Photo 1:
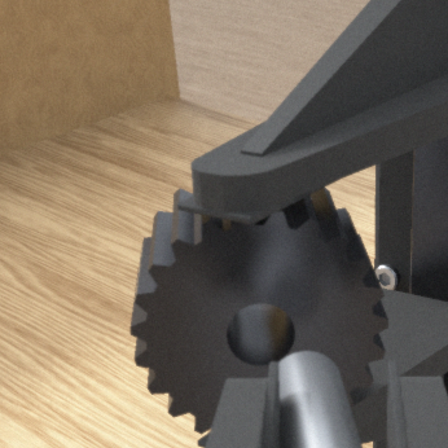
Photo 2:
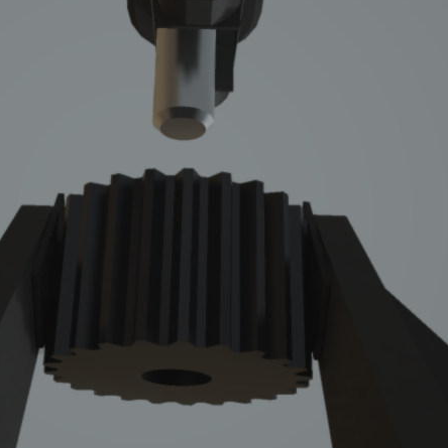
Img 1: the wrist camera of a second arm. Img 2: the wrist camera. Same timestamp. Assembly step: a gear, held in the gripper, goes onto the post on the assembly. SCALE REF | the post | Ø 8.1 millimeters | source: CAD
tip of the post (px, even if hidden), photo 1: [304, 379]
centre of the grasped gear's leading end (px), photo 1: [261, 335]
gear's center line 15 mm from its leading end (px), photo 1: [255, 288]
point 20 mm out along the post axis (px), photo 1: [287, 309]
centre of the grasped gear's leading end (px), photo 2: [181, 225]
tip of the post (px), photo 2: [182, 129]
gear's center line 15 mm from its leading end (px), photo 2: [177, 338]
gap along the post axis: 12 mm
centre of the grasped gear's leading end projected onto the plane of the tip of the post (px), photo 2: [184, 144]
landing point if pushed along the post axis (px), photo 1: [268, 379]
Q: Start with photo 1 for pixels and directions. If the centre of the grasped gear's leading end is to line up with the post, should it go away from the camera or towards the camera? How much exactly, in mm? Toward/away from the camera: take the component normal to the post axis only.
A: away, 1 mm
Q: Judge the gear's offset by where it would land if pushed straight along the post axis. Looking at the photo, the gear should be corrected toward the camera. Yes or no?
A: No
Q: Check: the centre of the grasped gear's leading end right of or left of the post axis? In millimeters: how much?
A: left, 4 mm
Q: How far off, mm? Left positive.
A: 4 mm
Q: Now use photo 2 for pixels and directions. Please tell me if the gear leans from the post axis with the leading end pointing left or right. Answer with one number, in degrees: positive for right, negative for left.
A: 0
